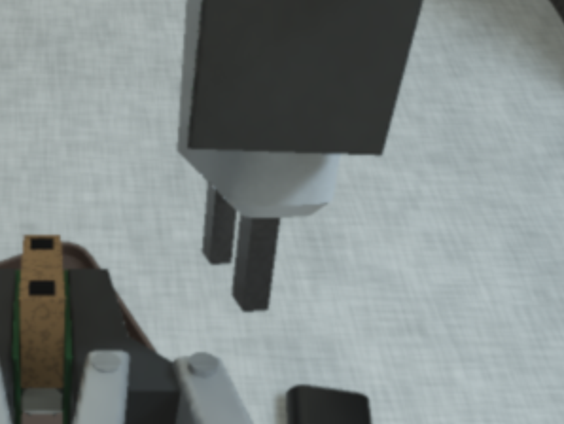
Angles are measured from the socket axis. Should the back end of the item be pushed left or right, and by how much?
Right, 2°

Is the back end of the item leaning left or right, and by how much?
Left, 2°

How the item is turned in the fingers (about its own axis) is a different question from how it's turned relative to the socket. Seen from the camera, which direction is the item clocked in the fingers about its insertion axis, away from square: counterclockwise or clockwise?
counterclockwise

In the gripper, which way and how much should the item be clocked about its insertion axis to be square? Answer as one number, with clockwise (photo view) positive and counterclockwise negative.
11°

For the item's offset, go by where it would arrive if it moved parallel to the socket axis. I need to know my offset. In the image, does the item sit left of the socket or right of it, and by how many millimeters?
Right of it, 33.3 mm

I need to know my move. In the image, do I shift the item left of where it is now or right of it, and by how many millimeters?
Left of it, 33.3 mm

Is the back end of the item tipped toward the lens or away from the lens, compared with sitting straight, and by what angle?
Away from the lens, 3°

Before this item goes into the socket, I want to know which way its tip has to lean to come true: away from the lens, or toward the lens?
Away from the lens

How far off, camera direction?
8.0 mm too close to the camera.

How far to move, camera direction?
8.0 mm away from the camera.
